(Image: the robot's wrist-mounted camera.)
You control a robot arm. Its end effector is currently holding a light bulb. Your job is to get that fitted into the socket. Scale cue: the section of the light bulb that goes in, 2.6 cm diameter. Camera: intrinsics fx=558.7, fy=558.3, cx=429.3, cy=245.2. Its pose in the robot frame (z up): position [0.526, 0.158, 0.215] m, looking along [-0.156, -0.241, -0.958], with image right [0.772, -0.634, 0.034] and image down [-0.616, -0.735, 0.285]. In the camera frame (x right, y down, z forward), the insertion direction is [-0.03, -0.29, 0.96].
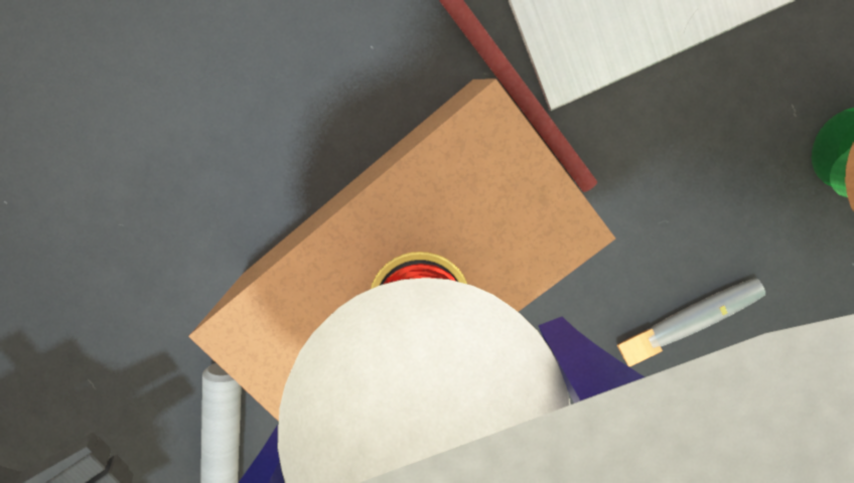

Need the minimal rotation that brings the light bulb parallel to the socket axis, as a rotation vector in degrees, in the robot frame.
[0, 0, 0]
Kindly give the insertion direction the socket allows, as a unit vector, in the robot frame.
[0.00, 0.00, -1.00]
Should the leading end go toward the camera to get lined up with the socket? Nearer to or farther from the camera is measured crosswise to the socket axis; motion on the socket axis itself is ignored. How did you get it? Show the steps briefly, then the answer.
Leading end at (420,303), socket at (419,301)
Gap along the axis ≈ 5.4 mm
Pushed straight in, it lands at (420,297)
Its miss has a component of 4.0 px toward the camera
Scale that way ≈ 3.08 px/mm
Offset = 4.0 / 3.08 = 1.3 mm
=> no
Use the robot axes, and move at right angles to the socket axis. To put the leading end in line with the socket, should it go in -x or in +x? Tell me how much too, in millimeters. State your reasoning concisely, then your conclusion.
Move right ≈ -0.1 mm, along [0.80, -0.61, 0.00]
Move away from the camera ≈ 1.3 mm, along [-0.61, -0.80, 0.00]
x: -0.1 × 0.8 + 1.3 × -0.61 = -0.9 mm
=> 0.9 mm -x
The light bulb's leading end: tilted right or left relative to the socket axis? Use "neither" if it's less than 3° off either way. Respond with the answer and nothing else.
neither
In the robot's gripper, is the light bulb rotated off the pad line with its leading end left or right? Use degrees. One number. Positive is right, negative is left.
0
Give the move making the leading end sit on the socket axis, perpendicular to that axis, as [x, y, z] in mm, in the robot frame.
[-0.9, -1.0, 0.0]
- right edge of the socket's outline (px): (463,298)
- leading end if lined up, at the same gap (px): (420,307)
